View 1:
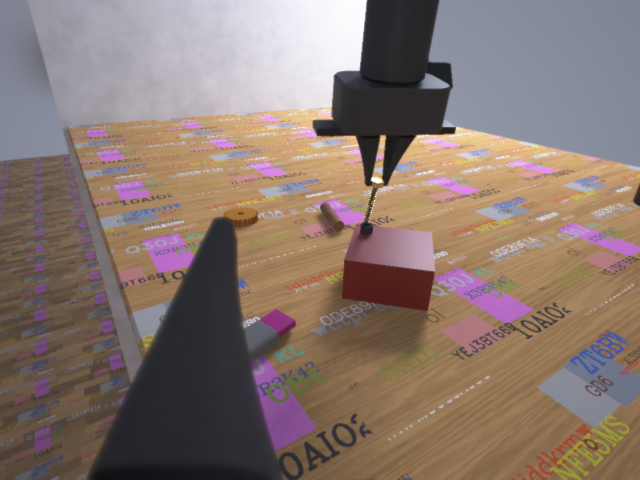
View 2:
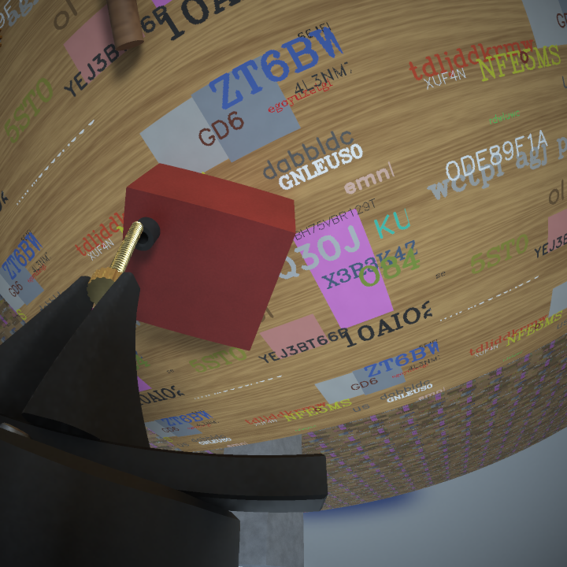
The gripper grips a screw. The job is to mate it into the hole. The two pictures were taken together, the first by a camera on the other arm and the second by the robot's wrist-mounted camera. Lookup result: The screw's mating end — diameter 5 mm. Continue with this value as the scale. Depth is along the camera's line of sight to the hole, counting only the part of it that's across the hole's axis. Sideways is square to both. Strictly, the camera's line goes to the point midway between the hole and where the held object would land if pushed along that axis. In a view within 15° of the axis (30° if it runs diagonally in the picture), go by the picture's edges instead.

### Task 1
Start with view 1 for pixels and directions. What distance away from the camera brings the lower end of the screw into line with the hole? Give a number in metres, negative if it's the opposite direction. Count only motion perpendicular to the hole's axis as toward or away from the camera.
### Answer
-0.005
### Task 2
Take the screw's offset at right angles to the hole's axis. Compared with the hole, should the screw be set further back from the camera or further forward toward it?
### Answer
Further forward
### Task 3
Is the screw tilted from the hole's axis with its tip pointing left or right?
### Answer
Left
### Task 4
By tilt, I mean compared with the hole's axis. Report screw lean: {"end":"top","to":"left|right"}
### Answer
{"end":"top","to":"right"}
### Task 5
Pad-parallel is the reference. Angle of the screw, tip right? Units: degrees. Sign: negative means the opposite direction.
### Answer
-9
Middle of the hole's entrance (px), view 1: (366, 224)
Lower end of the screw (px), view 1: (365, 221)
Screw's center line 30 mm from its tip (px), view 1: (374, 190)
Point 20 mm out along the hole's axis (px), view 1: (368, 203)
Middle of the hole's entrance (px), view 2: (140, 238)
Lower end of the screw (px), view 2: (137, 227)
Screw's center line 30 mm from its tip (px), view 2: (114, 274)
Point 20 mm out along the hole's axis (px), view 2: (118, 266)
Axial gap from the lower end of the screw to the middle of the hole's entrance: 0.001 m
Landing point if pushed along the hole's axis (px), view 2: (138, 226)
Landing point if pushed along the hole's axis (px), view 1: (365, 222)
